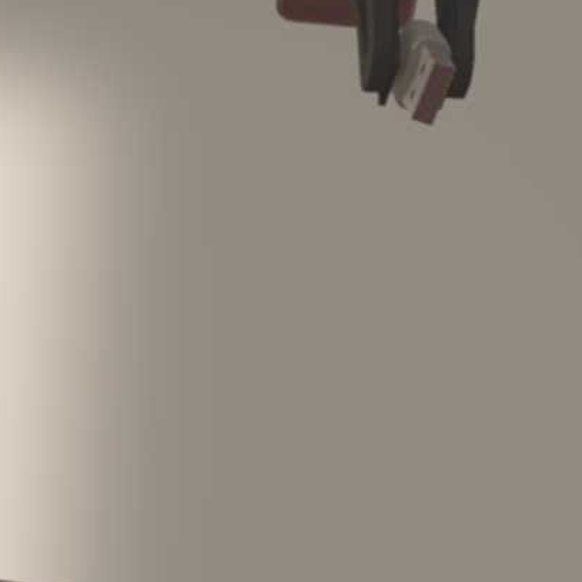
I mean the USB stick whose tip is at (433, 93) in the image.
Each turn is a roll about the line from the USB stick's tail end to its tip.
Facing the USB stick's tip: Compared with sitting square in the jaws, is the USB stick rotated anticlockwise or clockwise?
Clockwise
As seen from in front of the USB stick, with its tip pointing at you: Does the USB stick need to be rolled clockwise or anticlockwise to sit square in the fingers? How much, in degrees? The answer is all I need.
14° anticlockwise
